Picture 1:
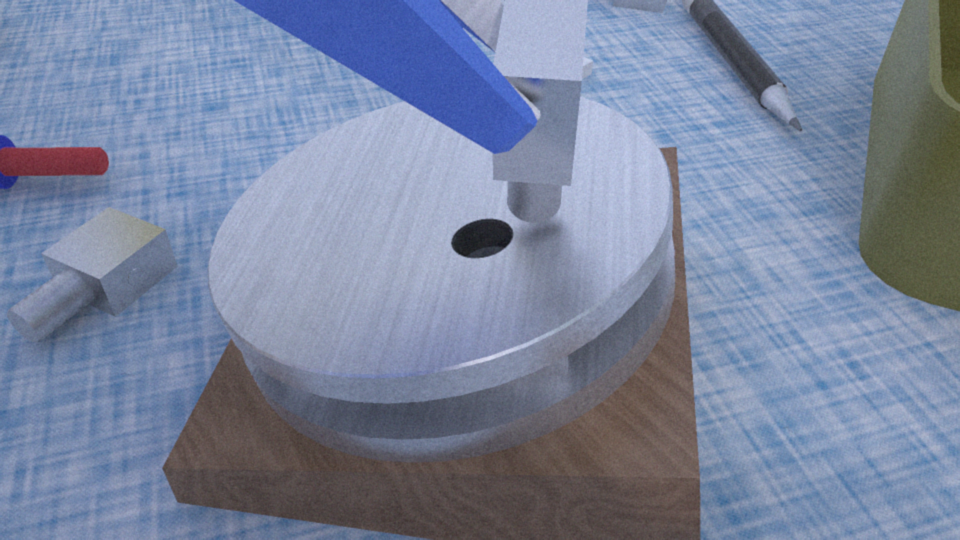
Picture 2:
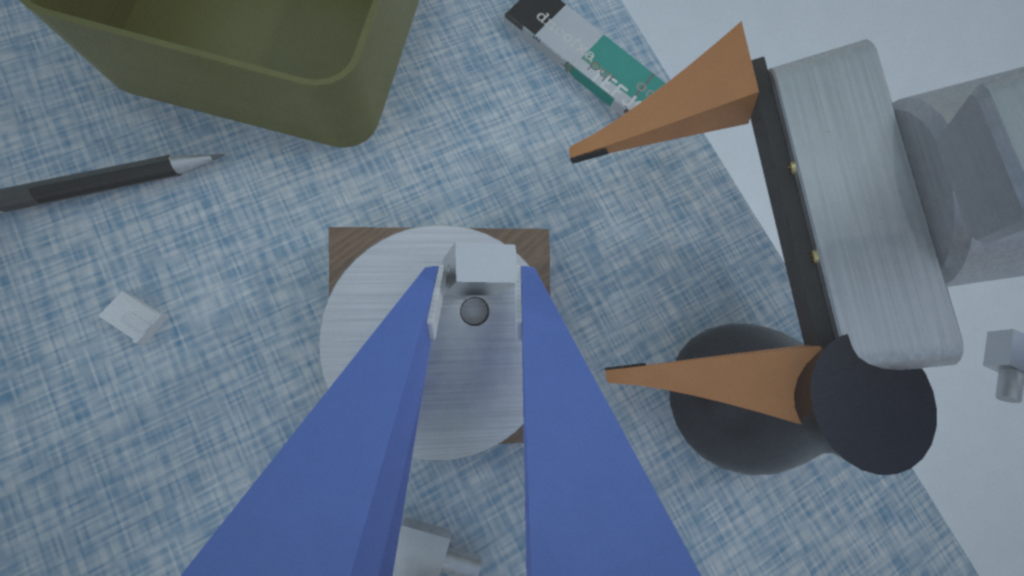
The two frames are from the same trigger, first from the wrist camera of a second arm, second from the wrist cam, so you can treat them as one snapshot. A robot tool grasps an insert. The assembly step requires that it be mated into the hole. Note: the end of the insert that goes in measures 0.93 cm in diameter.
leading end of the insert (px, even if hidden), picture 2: (460, 287)
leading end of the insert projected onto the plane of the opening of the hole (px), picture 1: (536, 216)

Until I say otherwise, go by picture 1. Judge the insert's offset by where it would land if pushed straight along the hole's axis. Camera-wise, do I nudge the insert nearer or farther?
nearer

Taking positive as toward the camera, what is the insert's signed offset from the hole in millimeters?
-3.0 mm
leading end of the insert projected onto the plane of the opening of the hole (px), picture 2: (460, 287)
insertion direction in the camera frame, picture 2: [-0.13, 0.02, 0.99]

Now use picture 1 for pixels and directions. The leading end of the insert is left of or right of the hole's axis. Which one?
right

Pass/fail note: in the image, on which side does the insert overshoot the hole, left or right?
Right
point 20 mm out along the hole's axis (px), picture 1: (459, 139)
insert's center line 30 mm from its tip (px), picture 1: (540, 65)
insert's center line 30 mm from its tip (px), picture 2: (482, 267)
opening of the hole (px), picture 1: (482, 237)
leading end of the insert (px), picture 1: (533, 203)
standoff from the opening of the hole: 0.29 cm
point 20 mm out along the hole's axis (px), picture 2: (477, 313)

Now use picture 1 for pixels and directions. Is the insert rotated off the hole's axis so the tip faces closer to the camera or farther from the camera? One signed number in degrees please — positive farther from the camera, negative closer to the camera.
14.3

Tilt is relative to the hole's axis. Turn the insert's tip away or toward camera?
toward

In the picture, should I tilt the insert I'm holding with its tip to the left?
No
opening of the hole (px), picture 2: (474, 311)
